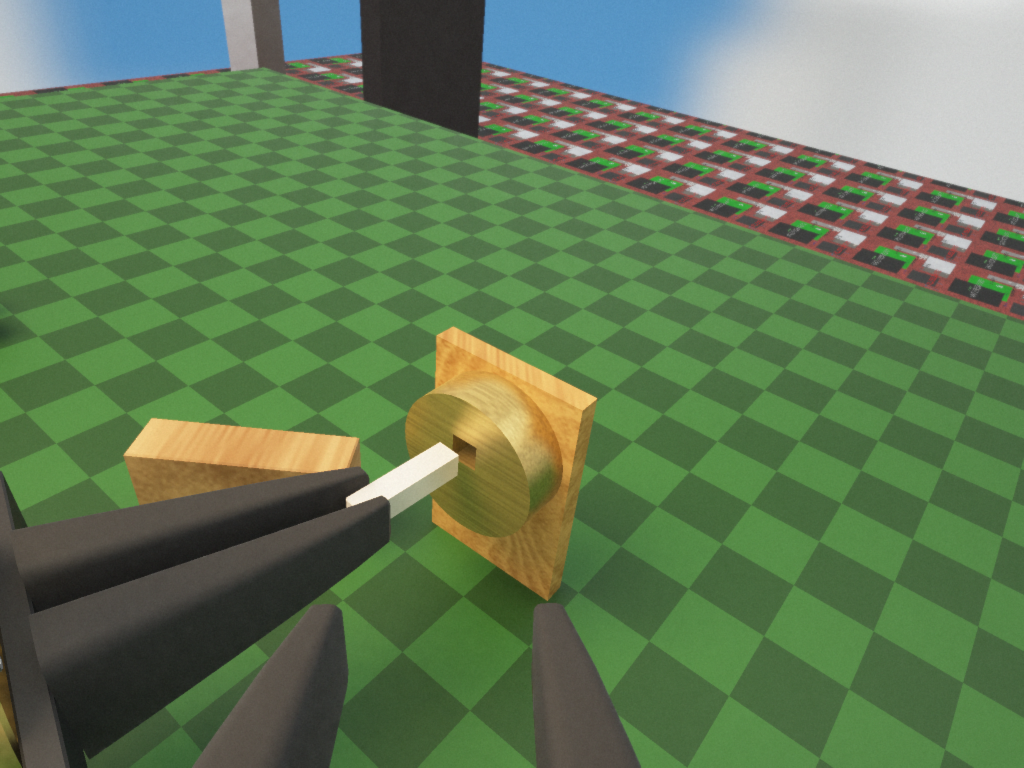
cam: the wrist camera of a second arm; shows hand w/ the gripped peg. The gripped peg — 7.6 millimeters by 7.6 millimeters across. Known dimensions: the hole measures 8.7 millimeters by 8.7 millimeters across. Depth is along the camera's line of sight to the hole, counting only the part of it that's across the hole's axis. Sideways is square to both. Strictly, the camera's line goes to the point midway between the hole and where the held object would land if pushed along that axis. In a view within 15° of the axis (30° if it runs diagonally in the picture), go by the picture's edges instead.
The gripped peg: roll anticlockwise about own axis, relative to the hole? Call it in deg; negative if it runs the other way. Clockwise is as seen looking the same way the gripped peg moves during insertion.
0.0
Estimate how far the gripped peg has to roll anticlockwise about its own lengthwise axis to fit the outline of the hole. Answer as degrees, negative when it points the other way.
0.0
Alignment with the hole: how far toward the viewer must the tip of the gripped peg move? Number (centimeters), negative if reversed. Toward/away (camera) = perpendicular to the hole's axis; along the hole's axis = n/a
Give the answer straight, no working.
0.3
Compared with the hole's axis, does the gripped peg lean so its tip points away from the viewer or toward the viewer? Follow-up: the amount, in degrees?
2.5 deg toward
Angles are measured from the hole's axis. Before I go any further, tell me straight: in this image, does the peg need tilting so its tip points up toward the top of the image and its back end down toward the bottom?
Yes
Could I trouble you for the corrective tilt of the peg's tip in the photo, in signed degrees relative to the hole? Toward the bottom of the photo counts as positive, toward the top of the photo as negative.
-3.7°
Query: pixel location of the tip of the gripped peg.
[449, 458]
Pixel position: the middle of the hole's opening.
[464, 452]
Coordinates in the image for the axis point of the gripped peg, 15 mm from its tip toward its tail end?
[409, 483]
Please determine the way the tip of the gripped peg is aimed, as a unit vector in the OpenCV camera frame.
[0.67, -0.38, 0.64]
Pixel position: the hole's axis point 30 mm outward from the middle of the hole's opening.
[387, 508]
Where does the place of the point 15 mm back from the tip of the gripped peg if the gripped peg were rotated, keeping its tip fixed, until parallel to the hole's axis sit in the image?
[412, 485]
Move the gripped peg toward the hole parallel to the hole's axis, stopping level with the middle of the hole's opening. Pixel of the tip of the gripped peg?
[456, 452]
